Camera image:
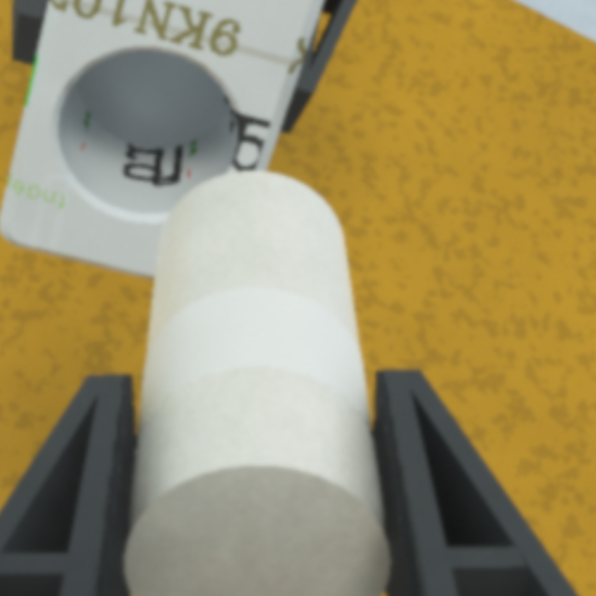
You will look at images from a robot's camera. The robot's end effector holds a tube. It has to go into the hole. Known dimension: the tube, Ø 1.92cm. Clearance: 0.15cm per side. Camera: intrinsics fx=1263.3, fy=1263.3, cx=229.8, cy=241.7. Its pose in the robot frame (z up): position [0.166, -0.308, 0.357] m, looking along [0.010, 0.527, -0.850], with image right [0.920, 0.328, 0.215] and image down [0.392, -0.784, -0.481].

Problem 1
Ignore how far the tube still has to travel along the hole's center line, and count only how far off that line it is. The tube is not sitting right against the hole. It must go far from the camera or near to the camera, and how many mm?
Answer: Far from the camera, by 1.1 mm.
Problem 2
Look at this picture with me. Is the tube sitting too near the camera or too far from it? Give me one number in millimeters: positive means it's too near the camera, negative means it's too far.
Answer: +1.1 mm
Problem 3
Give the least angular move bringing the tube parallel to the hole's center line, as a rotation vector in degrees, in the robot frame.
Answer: [-1, 0, 0]
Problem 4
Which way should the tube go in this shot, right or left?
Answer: It should go left.
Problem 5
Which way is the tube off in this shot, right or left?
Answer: It's off to the right.
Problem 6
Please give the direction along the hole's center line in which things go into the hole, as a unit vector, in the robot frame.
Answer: [-0.18, 0.84, -0.50]
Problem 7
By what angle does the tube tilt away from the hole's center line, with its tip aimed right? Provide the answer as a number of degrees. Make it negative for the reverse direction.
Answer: 0
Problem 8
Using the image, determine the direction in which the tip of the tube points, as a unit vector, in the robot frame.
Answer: [-0.18, 0.85, -0.49]
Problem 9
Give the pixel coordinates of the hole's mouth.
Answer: (147, 137)
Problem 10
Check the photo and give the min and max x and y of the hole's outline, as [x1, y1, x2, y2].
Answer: [57, 53, 237, 216]
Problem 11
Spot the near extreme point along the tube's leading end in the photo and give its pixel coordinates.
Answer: (257, 175)
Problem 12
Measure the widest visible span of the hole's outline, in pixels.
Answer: 181 px
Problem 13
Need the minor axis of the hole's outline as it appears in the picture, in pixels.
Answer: 163 px
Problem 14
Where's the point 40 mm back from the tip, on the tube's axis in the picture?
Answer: (256, 515)
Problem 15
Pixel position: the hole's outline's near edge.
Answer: (150, 52)
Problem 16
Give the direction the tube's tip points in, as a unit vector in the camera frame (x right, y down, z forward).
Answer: [0.01, -0.50, 0.87]
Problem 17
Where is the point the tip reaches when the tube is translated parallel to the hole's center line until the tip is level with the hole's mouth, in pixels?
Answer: (248, 135)
